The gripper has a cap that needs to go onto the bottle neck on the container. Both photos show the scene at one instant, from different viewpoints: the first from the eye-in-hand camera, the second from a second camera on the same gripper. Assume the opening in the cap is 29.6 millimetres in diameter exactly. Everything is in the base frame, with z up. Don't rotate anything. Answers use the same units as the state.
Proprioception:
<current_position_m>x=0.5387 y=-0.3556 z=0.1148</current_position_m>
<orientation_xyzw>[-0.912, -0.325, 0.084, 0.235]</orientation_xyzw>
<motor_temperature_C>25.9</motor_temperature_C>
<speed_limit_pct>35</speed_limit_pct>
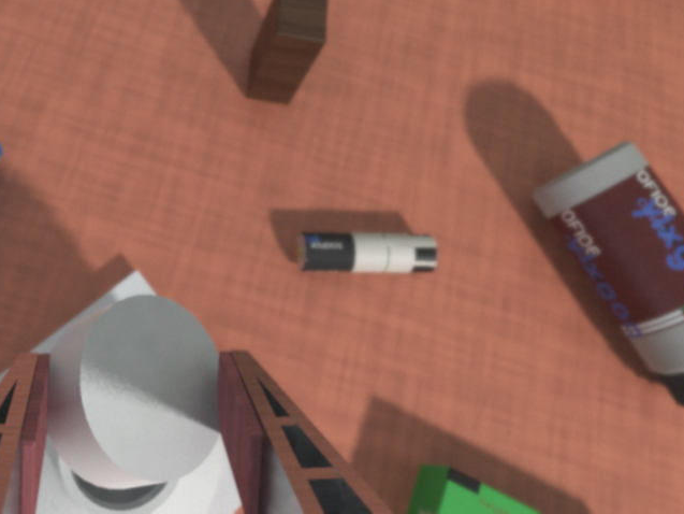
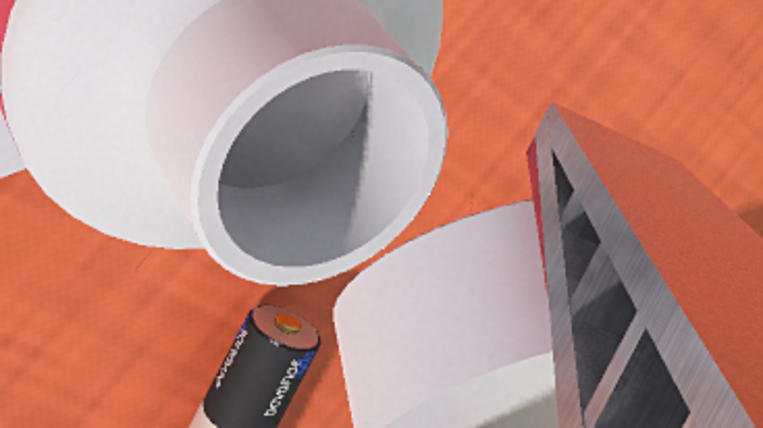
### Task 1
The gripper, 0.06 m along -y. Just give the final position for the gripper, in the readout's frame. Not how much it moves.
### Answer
x=0.5387 y=-0.4156 z=0.1148
